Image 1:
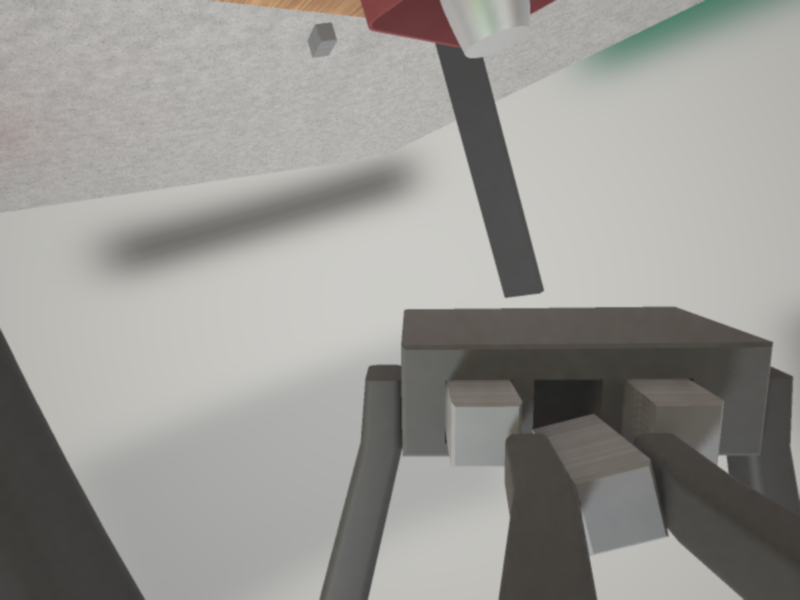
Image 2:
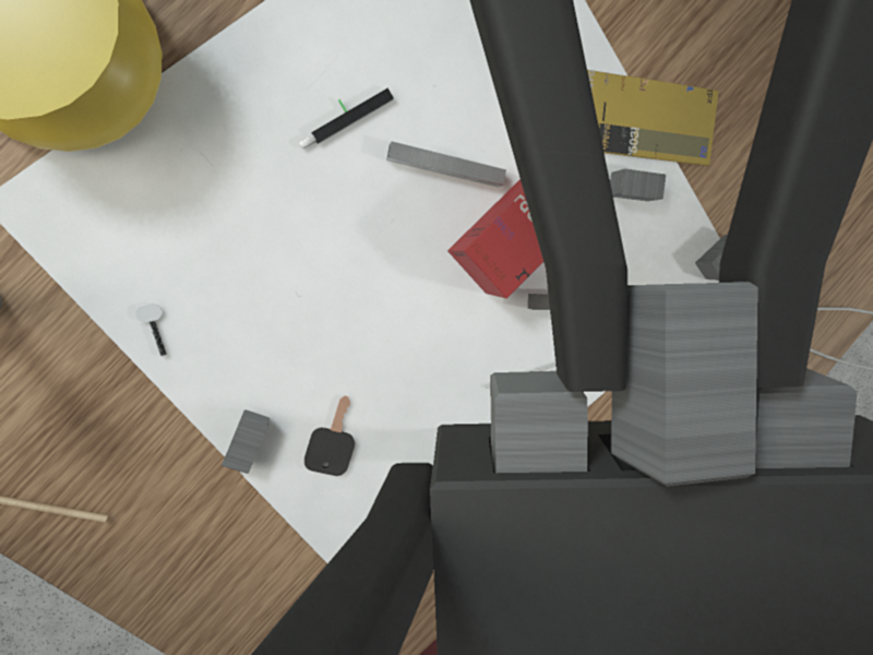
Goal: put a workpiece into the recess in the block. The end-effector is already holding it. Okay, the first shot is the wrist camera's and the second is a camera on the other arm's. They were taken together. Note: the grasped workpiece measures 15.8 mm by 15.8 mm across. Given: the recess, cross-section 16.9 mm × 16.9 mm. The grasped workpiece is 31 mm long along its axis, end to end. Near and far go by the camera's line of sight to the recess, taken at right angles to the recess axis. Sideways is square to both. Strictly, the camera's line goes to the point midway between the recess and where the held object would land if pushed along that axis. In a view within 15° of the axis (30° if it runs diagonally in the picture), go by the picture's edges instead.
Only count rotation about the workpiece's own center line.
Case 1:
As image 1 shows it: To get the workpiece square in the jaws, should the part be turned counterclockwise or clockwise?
clockwise
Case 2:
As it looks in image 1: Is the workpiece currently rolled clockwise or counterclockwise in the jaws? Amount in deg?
counterclockwise, 14°
